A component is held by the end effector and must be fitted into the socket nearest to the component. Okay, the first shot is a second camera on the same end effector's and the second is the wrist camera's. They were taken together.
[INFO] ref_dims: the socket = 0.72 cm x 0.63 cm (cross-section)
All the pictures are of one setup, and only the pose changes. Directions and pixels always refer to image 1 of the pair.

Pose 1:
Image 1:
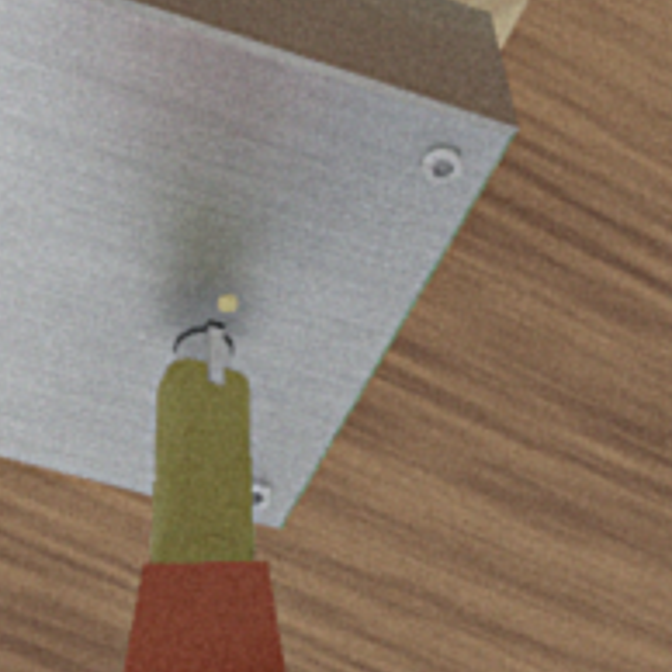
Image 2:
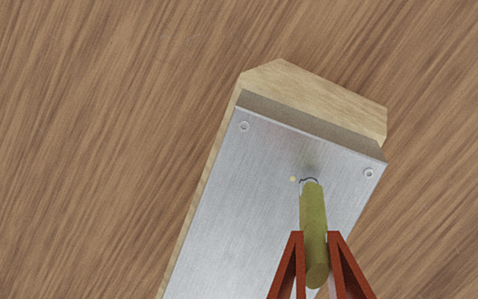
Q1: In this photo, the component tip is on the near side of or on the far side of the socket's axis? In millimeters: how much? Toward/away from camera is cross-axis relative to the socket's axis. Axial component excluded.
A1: 0 mm

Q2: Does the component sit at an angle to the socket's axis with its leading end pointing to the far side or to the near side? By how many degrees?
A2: 0°

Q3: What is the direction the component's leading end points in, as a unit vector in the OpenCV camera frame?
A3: [0.00, -0.65, 0.76]

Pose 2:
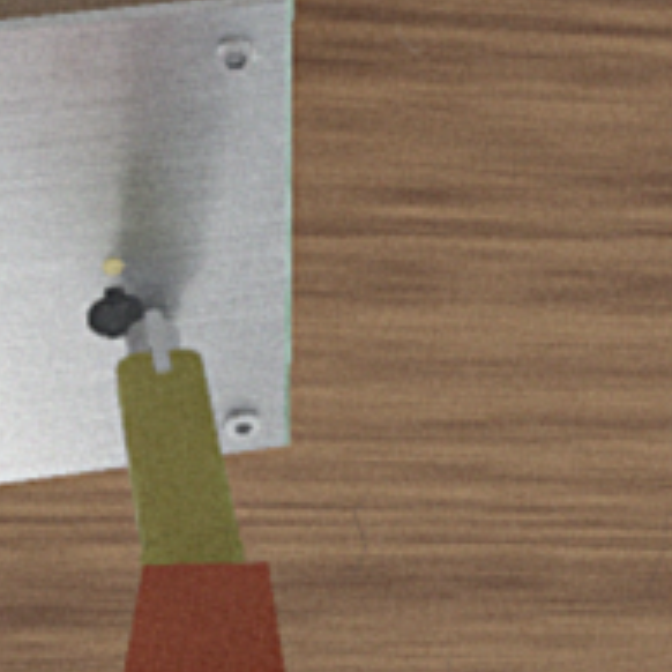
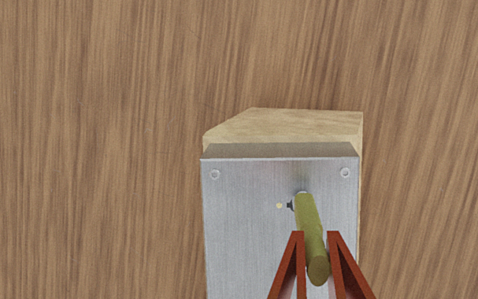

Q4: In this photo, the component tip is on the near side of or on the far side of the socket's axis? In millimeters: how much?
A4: Far side, 2 mm

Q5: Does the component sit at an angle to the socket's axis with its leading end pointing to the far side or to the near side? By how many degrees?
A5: Near side, 2°

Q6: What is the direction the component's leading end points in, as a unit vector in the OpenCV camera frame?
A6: [-0.15, -0.69, 0.71]

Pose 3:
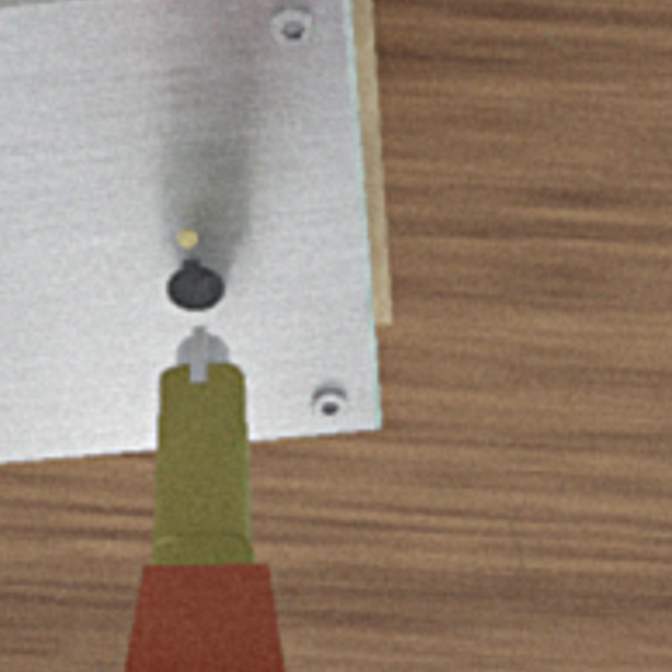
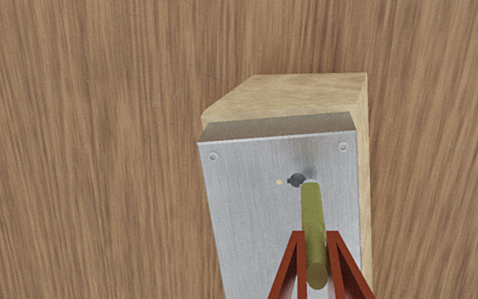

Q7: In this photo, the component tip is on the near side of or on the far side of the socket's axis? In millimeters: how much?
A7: Far side, 4 mm

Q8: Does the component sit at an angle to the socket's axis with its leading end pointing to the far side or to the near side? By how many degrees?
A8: 0°

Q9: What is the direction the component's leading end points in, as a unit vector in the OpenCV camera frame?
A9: [0.00, -0.65, 0.76]

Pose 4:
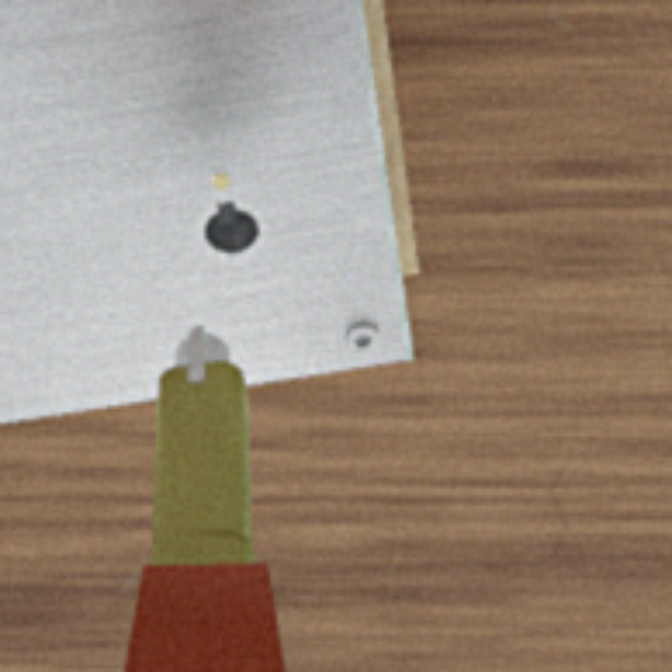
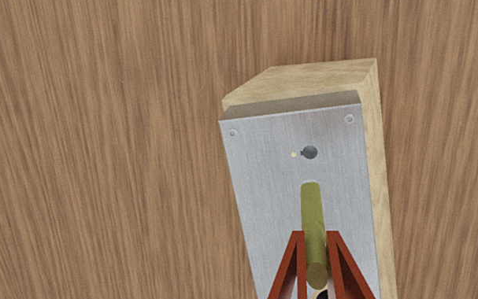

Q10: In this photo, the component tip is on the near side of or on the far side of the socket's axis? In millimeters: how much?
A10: Far side, 1 mm

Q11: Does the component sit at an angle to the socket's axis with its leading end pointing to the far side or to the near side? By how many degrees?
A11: Near side, 3°

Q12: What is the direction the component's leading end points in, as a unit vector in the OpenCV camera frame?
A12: [0.00, -0.65, 0.76]

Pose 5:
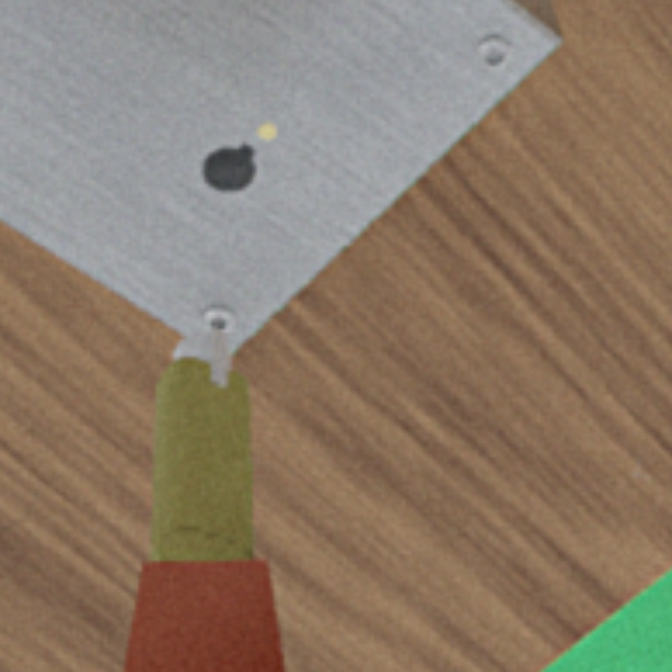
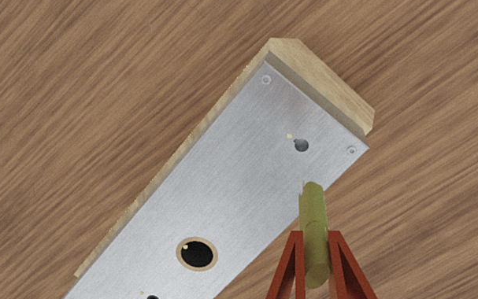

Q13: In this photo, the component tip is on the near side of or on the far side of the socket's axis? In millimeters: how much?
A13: Far side, 4 mm

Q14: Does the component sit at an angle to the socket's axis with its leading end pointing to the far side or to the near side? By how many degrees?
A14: Near side, 2°

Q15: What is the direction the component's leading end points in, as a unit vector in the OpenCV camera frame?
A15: [0.00, -0.65, 0.76]
